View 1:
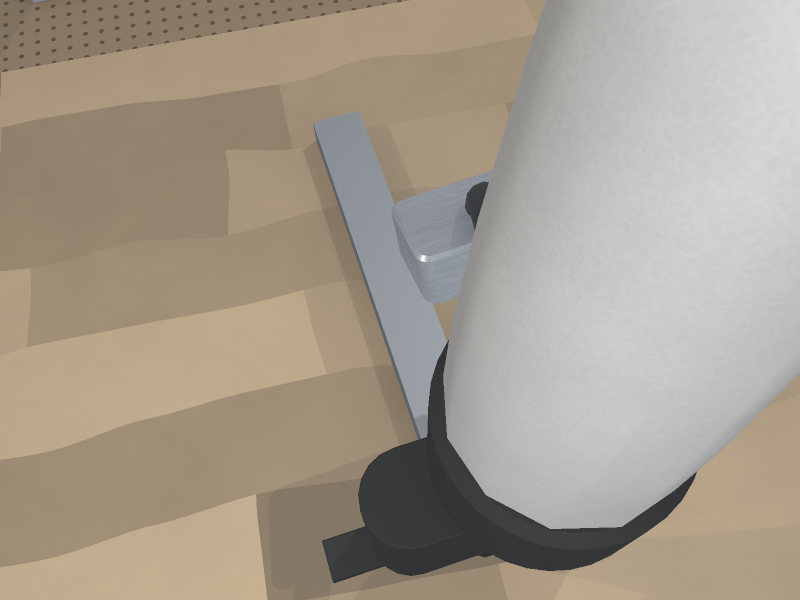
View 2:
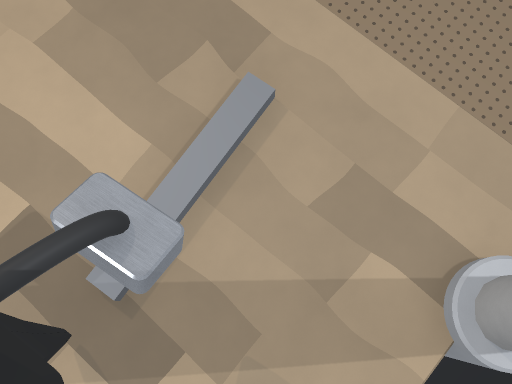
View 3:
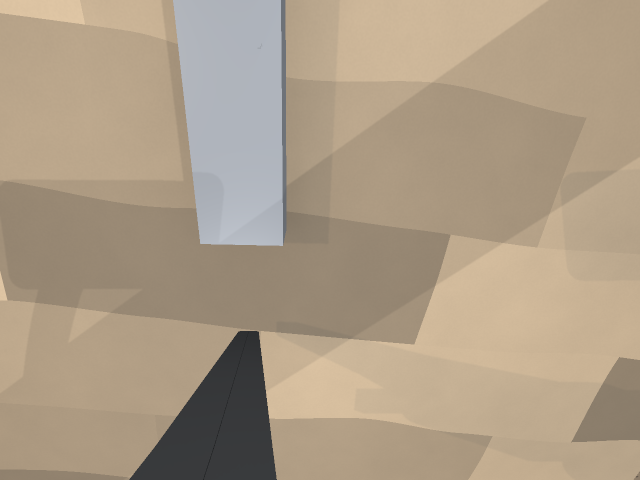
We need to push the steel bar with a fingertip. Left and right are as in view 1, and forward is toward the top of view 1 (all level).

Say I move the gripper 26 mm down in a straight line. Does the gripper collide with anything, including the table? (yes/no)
yes
